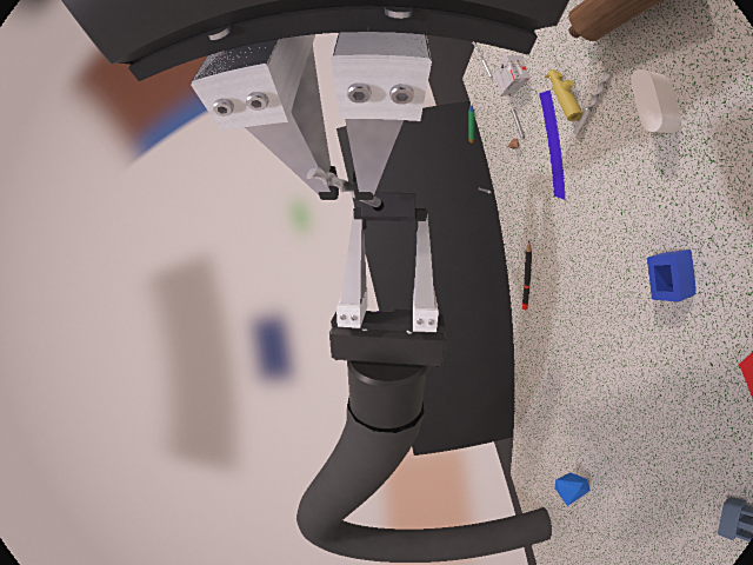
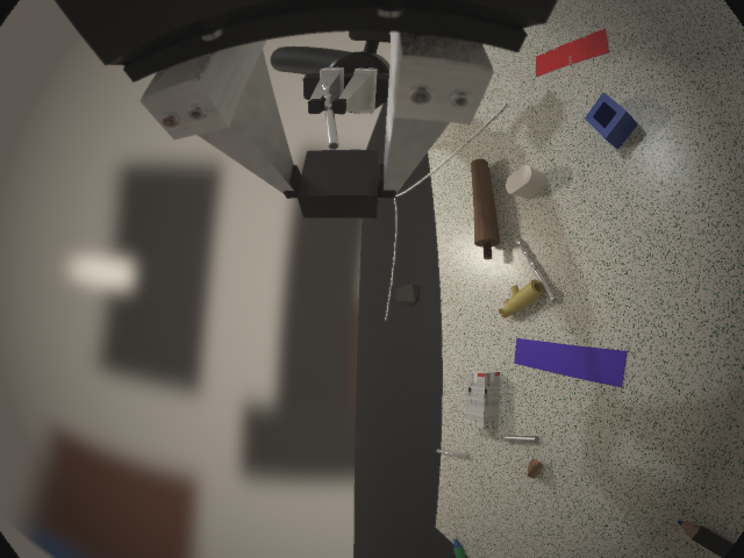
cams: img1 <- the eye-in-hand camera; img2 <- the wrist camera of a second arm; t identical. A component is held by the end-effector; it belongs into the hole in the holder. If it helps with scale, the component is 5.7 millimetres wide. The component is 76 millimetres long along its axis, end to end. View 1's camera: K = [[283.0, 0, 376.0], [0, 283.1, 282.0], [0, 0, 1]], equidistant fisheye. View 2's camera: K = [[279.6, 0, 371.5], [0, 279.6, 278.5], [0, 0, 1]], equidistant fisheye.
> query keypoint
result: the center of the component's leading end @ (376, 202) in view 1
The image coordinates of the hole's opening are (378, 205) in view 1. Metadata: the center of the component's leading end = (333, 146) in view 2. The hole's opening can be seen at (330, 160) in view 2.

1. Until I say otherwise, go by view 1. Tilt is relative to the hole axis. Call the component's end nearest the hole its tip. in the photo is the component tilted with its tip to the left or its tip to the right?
right
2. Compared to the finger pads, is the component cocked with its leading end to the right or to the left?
Right
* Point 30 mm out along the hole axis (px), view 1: (372, 198)
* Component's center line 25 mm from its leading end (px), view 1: (362, 195)
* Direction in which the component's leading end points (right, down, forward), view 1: [0.29, -0.12, 0.95]
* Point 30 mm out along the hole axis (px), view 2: (336, 125)
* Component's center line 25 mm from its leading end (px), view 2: (330, 121)
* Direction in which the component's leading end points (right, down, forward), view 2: [0.16, 0.90, -0.39]
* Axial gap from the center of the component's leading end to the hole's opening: 11.5 mm
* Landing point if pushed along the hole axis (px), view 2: (331, 160)
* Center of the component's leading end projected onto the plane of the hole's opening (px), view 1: (378, 205)
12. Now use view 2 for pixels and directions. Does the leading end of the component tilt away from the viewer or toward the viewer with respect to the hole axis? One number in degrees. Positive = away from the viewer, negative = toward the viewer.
-3
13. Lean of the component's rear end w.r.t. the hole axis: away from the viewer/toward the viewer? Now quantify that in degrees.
Away, 3 degrees
